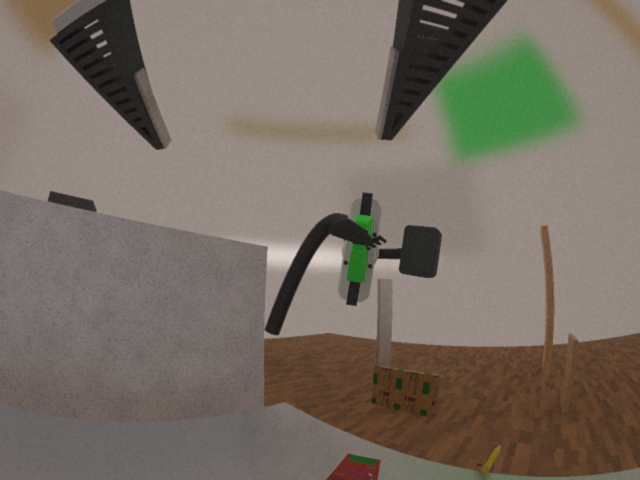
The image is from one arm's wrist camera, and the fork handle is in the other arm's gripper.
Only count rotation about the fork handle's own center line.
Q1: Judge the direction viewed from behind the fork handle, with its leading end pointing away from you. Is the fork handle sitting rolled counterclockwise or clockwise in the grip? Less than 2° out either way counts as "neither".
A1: Clockwise
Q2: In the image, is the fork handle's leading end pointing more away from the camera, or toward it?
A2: Toward
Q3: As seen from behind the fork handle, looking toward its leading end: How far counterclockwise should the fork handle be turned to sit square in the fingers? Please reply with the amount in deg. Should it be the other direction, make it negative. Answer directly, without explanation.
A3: 31
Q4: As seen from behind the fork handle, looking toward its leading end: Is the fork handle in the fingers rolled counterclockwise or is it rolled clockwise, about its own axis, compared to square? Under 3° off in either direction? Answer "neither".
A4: Clockwise
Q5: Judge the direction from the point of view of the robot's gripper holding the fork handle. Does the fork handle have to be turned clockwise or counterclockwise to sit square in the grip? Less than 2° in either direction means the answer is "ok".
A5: Counterclockwise
